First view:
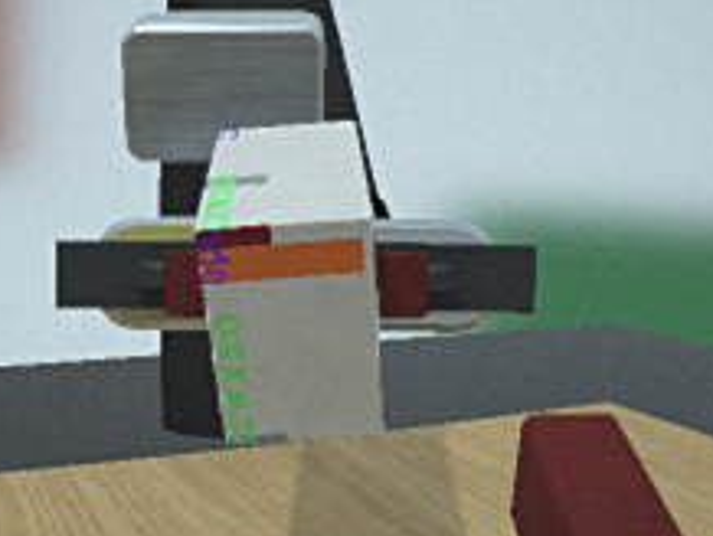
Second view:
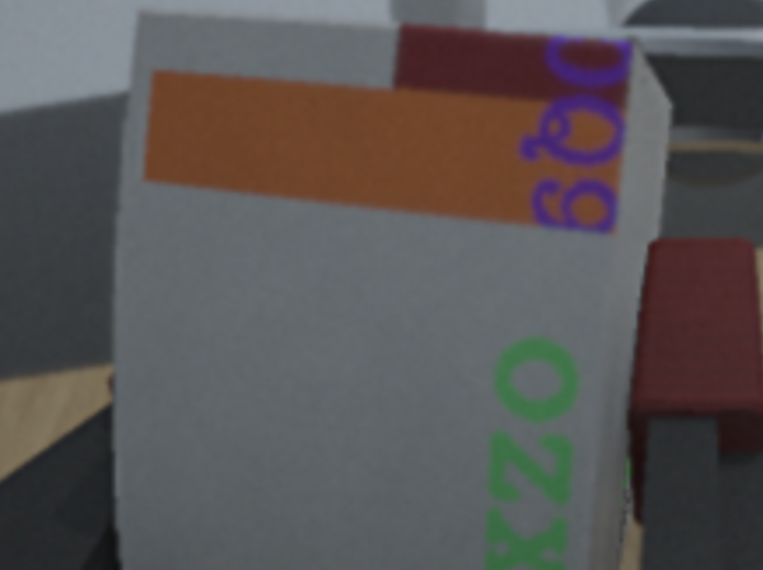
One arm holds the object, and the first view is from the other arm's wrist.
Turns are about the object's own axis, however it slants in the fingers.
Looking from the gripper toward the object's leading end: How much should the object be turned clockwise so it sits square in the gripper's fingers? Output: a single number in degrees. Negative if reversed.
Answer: -6
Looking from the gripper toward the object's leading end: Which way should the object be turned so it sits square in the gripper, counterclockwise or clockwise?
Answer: counterclockwise
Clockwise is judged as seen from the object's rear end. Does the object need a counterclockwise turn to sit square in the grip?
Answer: yes
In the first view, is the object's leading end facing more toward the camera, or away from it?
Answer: toward
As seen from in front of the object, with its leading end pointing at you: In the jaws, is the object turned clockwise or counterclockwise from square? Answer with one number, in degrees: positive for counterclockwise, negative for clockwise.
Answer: 6
